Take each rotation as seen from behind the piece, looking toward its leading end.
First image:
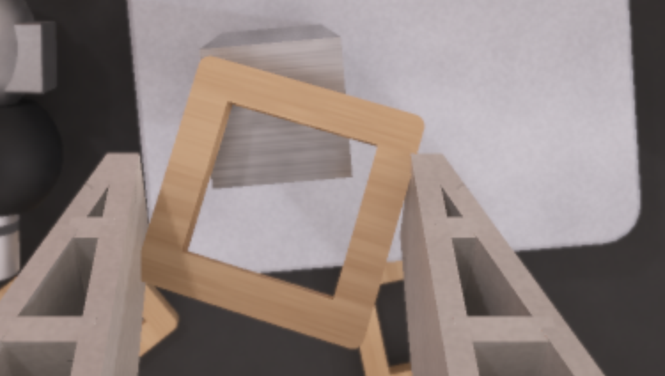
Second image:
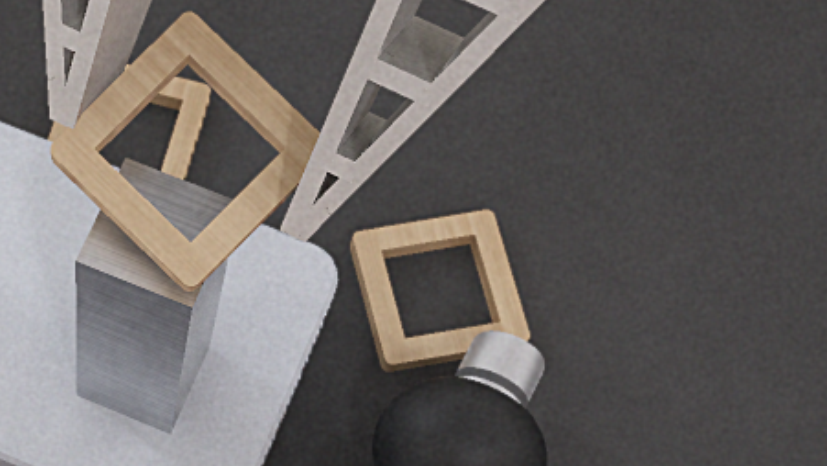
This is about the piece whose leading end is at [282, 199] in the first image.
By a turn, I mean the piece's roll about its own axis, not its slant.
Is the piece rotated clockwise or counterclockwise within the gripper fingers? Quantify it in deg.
Clockwise, 17 degrees
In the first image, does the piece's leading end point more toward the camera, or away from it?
Away
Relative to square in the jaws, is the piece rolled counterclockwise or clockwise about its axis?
Clockwise
